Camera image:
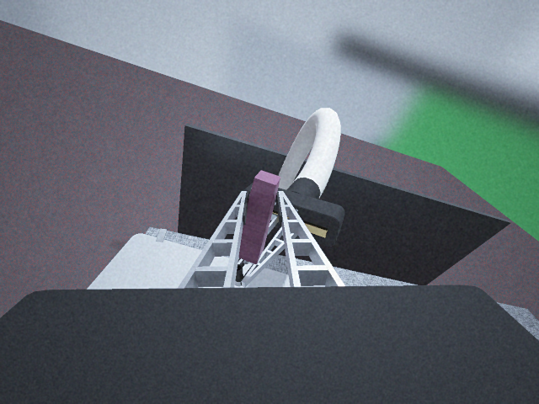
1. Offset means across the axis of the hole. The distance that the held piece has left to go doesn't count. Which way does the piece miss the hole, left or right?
right
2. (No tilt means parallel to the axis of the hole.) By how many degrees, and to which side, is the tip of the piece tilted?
12° to the left
